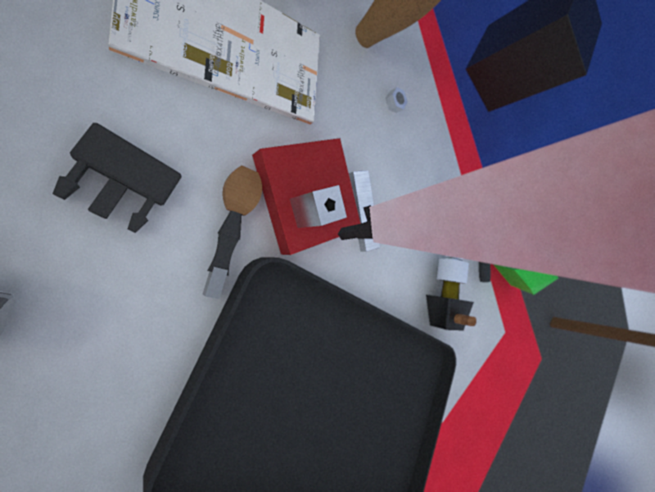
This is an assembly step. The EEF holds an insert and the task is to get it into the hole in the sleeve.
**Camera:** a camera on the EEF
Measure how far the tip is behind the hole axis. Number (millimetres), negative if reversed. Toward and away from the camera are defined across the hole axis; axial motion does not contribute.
-4.6
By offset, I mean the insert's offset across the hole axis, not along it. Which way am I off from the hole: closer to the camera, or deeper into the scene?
Closer to the camera.
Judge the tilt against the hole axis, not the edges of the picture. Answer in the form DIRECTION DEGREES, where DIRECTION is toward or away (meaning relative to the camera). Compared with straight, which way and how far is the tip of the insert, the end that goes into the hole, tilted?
away 3
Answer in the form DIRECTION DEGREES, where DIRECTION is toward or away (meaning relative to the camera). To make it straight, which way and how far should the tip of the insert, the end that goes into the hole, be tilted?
toward 3
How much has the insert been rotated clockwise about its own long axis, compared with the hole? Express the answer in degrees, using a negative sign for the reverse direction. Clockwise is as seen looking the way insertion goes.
0
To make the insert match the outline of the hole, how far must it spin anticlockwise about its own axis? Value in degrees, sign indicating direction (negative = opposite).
0
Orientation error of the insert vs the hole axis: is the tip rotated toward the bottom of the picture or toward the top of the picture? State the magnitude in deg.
4° down
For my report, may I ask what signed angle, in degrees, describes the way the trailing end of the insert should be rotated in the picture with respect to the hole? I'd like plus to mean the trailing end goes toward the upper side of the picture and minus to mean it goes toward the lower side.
-4°
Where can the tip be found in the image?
(342, 234)
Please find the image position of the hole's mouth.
(330, 205)
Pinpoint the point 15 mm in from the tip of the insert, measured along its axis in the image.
(360, 231)
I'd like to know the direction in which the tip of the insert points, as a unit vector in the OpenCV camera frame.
[-0.50, 0.06, 0.87]
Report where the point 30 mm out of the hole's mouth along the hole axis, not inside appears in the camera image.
(366, 197)
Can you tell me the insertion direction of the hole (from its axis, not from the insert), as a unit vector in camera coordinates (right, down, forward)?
[-0.56, 0.00, 0.83]
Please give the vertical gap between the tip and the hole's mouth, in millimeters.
14.0
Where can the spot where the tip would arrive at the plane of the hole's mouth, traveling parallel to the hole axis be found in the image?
(327, 235)
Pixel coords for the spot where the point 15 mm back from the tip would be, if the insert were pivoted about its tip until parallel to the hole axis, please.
(362, 233)
